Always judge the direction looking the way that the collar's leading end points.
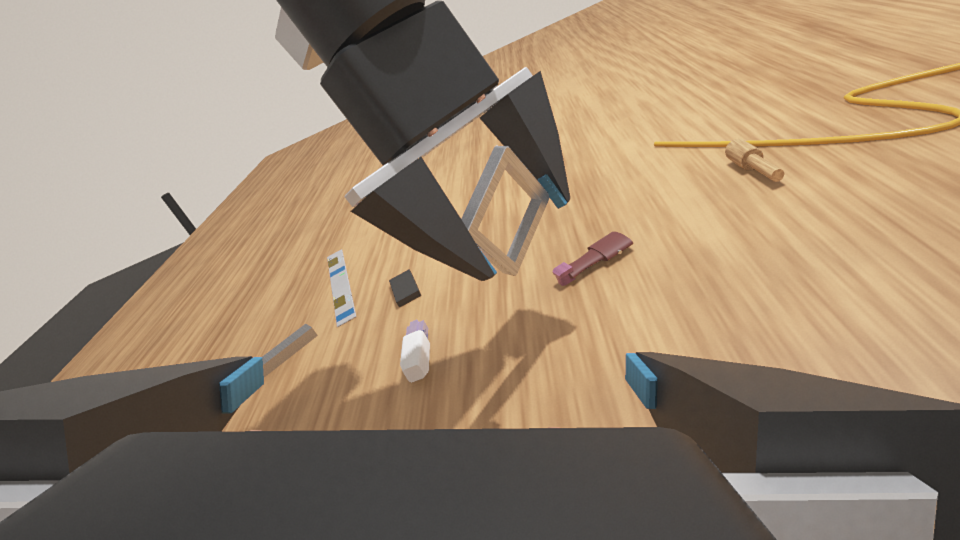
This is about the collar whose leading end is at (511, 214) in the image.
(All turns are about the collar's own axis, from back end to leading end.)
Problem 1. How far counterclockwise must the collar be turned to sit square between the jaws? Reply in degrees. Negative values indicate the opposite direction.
29.6

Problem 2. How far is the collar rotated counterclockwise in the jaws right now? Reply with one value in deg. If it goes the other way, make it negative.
-29.6
